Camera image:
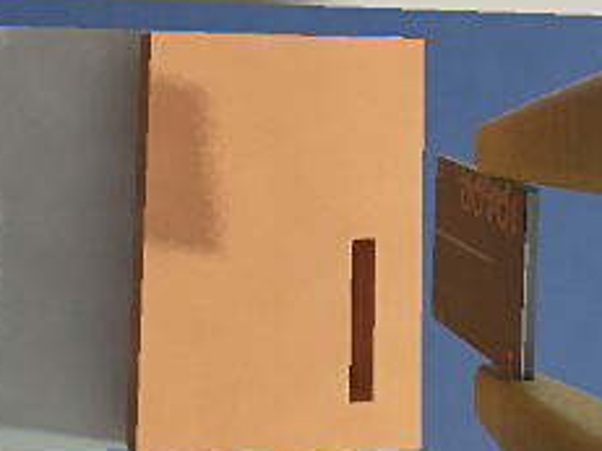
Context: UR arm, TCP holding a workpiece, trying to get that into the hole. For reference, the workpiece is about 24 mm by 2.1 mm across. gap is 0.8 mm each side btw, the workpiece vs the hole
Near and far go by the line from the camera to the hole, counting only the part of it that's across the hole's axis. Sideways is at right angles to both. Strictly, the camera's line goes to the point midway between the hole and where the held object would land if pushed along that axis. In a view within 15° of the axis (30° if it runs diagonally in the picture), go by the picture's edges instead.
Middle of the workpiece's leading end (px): [439, 234]
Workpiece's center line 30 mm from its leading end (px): [523, 281]
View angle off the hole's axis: 19°
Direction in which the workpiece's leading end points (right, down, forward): [-0.30, 0.03, 0.95]
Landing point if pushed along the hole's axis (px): [397, 220]
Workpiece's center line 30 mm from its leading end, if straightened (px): [520, 260]
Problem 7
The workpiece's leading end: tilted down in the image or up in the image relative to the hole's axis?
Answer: Up
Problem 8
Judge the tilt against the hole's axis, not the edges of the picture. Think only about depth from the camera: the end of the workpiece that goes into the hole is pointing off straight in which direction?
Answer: Toward the camera
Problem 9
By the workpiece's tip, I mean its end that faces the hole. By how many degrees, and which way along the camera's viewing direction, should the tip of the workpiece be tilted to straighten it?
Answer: 3° away from the camera
